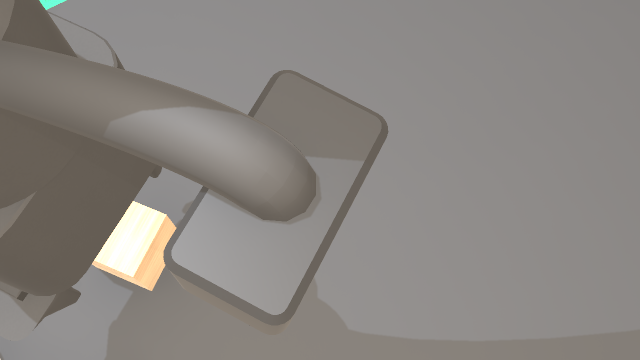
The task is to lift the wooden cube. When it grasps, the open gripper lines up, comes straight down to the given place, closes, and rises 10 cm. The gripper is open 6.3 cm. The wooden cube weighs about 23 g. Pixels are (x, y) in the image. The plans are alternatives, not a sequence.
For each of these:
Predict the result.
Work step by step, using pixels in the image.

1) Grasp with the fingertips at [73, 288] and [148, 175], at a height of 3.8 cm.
Way in: clear.
Between the pads: nothing. They close 0.4 cm short of it.
Answer: The fingers miss it, and close on air.

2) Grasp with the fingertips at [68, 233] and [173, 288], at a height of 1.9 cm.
Way in: clear.
The fingers overlap it by 1.4 cm from their tips.
Width at the pads: 3.3 cm
Once gripped, the pads press on it about 5° from head-on.
Weight: about 23 g
Center of mass: [129, 241], 1.1 cm horizontally from the middle of where it's gripped
The pads can hold that.
Answer: It's held firmly, and lifts cleanly.

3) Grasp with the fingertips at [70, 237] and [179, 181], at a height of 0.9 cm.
Way in: clear.
The fingers overlap it by 2.4 cm from their tips.
They meet a corner or a slope.
That's too steep for friction to hold.
Answer: It slips out as the fingers close.

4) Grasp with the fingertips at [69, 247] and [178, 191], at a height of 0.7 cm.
Way in: clear.
The fingers overlap it by 2.7 cm from their tips.
They meet a corner or a slope.
That's too steep for friction to hold.
Answer: It slips out as the fingers close.

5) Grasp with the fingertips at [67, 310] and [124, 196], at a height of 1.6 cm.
Way in: clear.
The fingers overlap it by 1.7 cm from their tips.
Width at the pads: 3.3 cm
Once gripped, the pads press on it head-on.
Weight: about 23 g
Center of mass: [129, 241], 1.5 cm horizontally from the middle of where it's gripped
The pads can hold that.
Answer: It's held firmly, and lifts cleanly.
